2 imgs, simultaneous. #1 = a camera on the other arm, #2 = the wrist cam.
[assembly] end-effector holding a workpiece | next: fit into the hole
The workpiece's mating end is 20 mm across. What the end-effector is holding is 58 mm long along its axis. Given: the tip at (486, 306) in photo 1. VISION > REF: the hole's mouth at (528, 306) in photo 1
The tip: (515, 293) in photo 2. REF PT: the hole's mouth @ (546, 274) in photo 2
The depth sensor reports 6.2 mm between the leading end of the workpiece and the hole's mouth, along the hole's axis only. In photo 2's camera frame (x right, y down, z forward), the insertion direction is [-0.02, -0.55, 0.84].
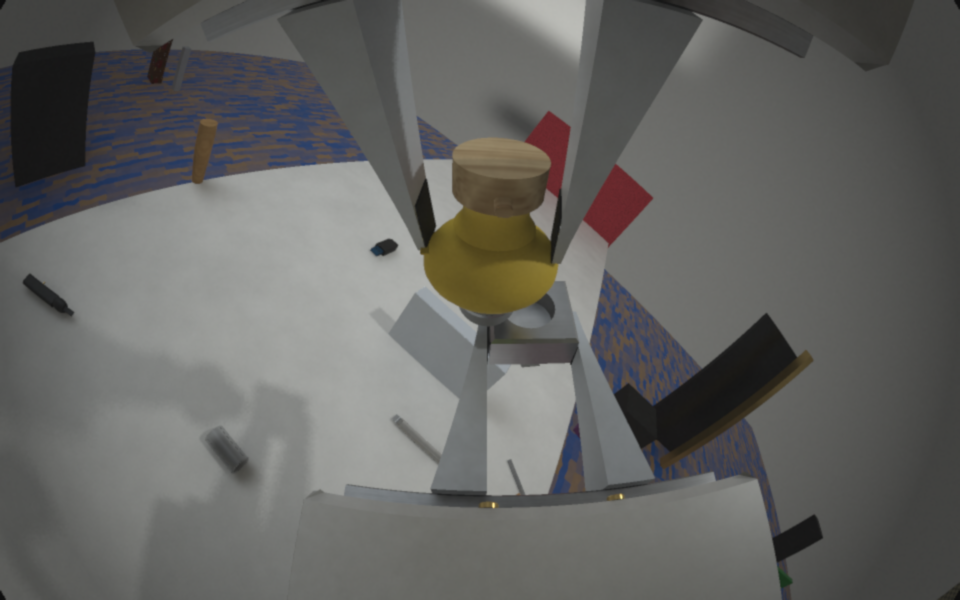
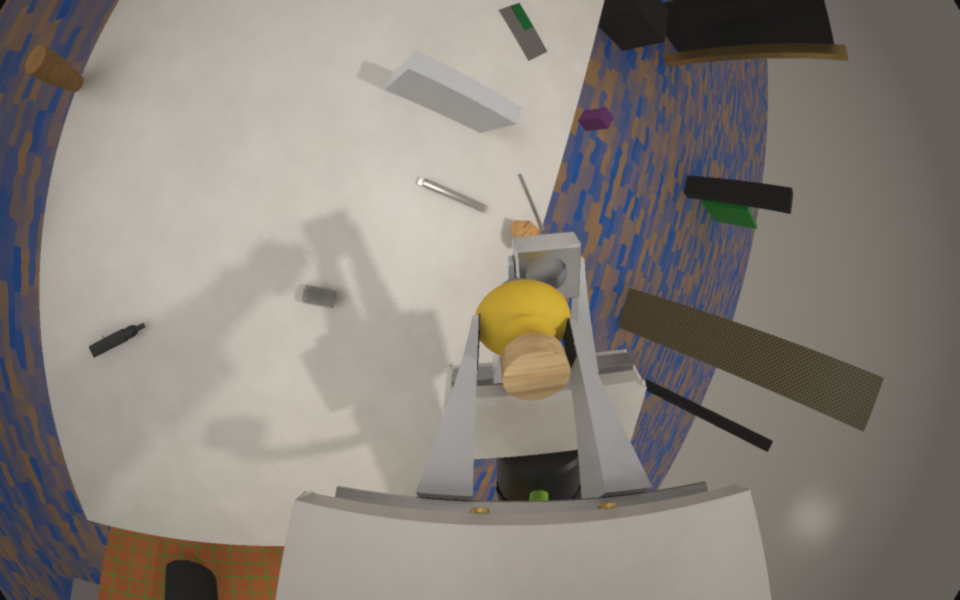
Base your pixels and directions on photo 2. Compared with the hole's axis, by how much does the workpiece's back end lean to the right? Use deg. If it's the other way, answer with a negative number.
+2.2

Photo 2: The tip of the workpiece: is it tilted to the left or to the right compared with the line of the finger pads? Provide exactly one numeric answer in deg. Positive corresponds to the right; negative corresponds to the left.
-3.6

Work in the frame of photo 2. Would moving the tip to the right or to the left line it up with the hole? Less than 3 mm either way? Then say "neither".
Right

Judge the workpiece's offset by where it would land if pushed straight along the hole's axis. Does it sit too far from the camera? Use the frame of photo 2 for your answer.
Yes.

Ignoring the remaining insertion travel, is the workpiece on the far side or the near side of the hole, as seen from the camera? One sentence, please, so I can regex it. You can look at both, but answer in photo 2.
It is on the far side.

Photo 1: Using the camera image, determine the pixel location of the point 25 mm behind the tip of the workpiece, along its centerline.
(491, 253)

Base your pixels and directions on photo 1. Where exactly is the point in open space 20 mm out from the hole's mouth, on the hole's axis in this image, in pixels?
(535, 268)

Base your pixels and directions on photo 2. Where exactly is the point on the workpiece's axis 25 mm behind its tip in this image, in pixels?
(523, 323)

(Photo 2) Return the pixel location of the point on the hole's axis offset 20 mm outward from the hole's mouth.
(554, 296)

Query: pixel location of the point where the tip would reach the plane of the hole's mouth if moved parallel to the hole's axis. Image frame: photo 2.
(514, 287)

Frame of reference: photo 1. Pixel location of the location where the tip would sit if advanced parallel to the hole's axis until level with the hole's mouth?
(485, 317)
